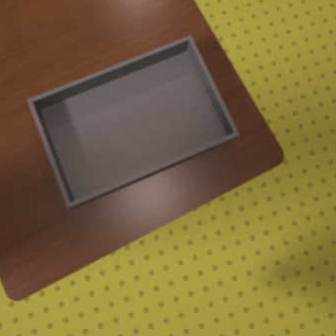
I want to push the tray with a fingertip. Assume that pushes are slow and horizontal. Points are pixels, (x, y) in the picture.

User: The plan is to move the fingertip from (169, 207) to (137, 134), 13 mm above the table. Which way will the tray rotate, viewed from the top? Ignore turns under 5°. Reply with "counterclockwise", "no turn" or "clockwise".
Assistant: no turn
